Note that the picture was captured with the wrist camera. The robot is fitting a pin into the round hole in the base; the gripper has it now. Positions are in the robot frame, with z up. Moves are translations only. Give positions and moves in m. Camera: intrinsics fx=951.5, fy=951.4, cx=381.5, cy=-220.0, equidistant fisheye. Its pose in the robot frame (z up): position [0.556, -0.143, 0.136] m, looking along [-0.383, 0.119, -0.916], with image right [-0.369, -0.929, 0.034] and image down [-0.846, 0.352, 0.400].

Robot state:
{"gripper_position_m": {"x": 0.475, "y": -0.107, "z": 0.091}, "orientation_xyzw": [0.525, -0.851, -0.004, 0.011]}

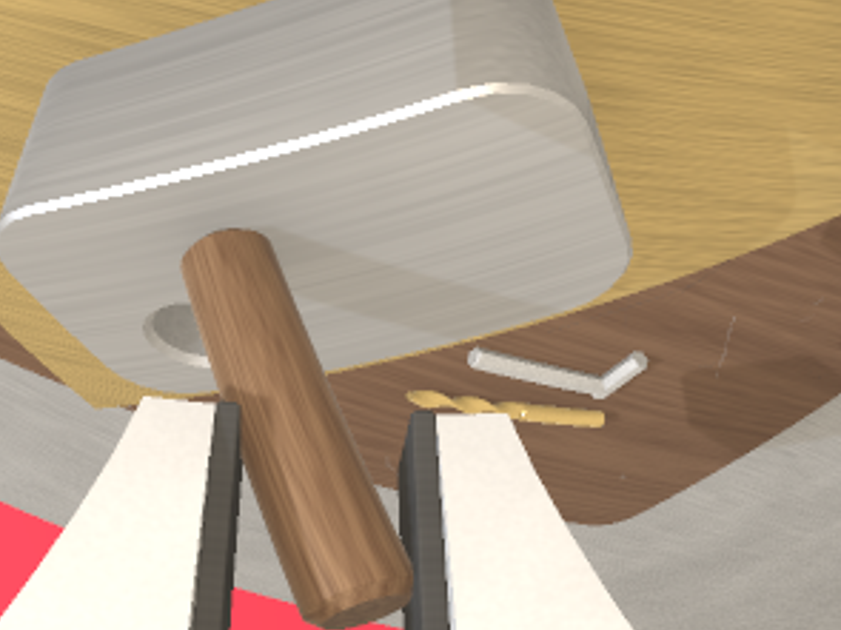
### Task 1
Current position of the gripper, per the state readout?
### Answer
{"x": 0.475, "y": -0.107, "z": 0.091}
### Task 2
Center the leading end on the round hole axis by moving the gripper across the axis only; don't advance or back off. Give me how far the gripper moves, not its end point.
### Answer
{"x": -0.018, "y": 0.012, "z": 0.000}
